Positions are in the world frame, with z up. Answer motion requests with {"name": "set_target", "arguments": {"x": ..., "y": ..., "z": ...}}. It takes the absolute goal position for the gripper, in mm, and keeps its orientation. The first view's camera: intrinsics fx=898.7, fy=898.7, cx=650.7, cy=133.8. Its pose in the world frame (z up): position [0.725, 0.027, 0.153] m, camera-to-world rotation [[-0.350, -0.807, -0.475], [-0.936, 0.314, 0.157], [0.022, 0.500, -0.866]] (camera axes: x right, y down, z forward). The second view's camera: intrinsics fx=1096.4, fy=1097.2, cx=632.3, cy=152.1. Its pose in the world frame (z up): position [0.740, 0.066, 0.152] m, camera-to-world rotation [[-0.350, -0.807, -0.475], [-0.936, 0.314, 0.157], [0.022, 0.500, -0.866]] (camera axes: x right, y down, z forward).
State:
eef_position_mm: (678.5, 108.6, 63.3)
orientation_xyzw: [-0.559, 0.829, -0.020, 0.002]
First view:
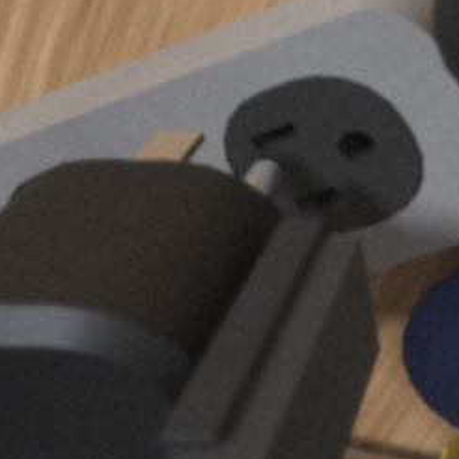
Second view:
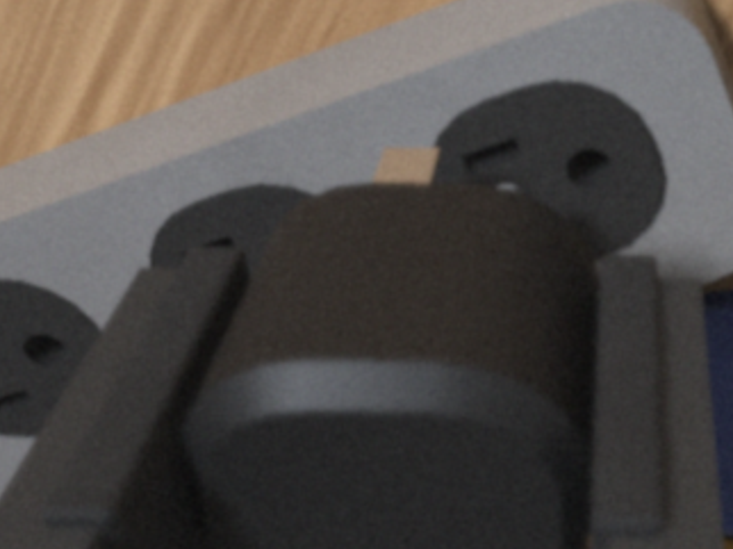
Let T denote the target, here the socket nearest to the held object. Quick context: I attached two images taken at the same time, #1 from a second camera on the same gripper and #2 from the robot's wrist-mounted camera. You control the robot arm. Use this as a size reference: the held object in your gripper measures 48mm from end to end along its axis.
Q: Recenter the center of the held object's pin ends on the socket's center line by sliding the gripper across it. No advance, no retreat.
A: {"name": "set_target", "arguments": {"x": 670.5, "y": 101.1, "z": 63.3}}
